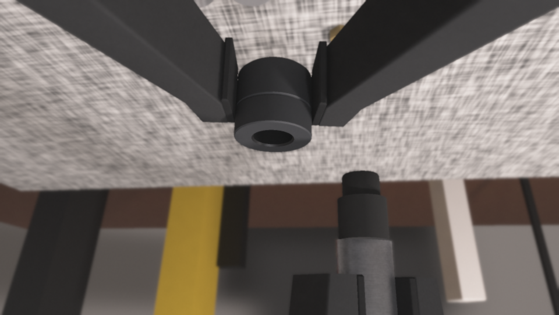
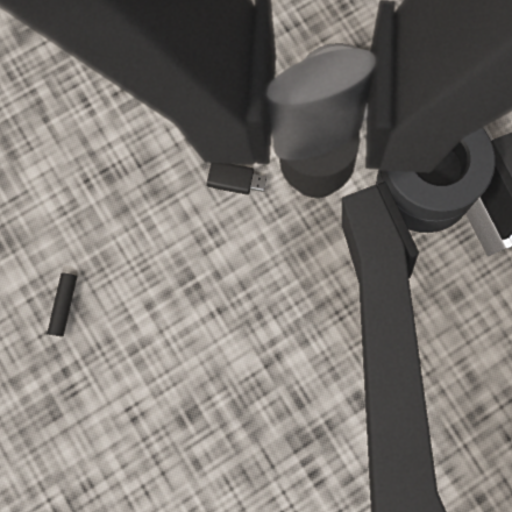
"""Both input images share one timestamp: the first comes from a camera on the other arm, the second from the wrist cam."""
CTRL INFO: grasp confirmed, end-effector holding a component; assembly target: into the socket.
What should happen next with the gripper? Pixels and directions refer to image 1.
Move the component 29.1 mm left and 8.1 mm closer to the camera. Then slide it straight in.
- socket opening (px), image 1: (272, 138)
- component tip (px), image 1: (360, 175)
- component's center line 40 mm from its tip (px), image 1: (367, 303)
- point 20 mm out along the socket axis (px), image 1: (270, 197)
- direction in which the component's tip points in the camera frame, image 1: [0.03, -0.94, 0.34]
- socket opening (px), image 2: (440, 157)
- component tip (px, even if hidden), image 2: (316, 171)
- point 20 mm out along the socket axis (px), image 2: (457, 125)
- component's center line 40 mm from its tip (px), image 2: (320, 95)
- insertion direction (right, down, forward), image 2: [-0.01, 0.23, 0.97]
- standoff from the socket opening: 10.7 mm
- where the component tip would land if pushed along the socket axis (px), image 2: (316, 185)
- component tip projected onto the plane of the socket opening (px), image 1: (358, 146)
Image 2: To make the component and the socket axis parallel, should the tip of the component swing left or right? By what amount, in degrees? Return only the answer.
0 degrees
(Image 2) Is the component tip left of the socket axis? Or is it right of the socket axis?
left
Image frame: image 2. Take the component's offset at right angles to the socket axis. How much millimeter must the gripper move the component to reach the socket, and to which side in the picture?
25.7 mm to the right
